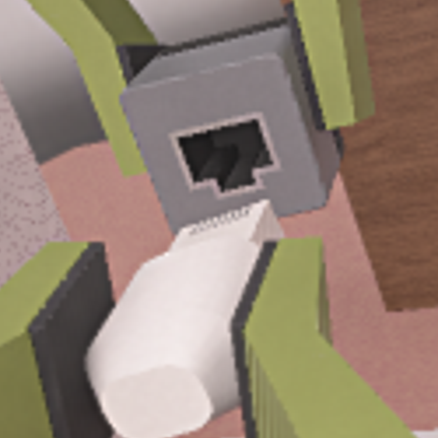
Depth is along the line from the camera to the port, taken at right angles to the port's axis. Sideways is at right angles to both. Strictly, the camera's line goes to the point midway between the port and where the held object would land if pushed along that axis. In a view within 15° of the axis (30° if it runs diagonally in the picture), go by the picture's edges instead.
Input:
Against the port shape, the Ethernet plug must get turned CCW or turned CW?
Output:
CW
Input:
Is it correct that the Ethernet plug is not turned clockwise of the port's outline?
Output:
Yes
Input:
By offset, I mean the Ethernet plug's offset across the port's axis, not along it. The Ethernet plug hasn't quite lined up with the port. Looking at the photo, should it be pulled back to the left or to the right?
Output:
It should be pulled back to the left.
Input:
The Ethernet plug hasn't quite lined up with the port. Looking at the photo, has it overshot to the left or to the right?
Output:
It has overshot to the right.
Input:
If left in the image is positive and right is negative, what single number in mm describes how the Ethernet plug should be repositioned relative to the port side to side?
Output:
+6.4 mm
